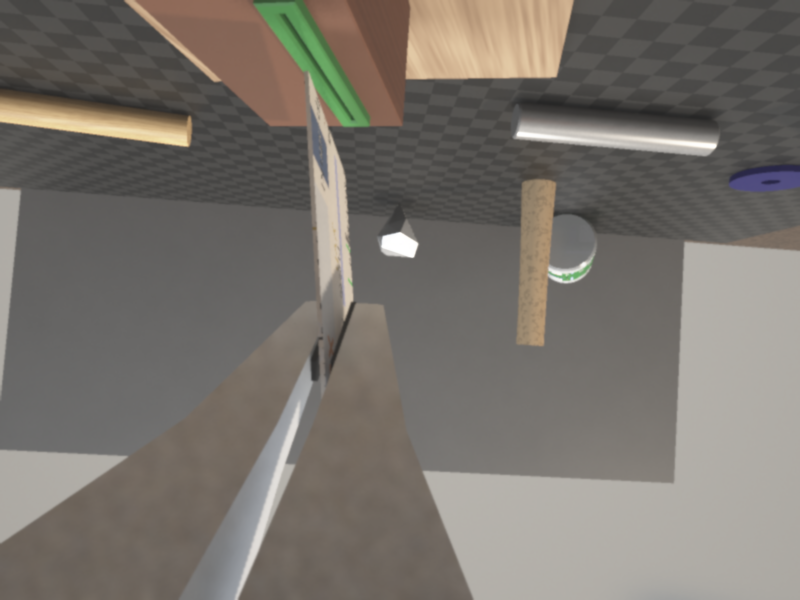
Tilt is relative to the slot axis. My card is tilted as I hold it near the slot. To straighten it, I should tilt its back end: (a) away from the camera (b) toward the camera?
a
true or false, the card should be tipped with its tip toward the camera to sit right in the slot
true
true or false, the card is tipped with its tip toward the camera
false
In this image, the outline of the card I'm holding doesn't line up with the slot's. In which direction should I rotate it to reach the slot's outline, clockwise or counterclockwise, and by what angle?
Counterclockwise, 8°.
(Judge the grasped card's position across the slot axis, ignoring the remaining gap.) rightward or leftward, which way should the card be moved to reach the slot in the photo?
leftward
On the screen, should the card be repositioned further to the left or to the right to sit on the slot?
It should be repositioned further to the left.
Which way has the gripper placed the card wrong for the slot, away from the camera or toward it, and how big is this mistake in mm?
Away from the camera, 7 mm.
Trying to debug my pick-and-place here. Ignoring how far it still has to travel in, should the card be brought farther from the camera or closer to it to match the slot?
Closer
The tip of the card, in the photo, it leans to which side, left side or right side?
left
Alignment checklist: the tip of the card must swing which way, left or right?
right
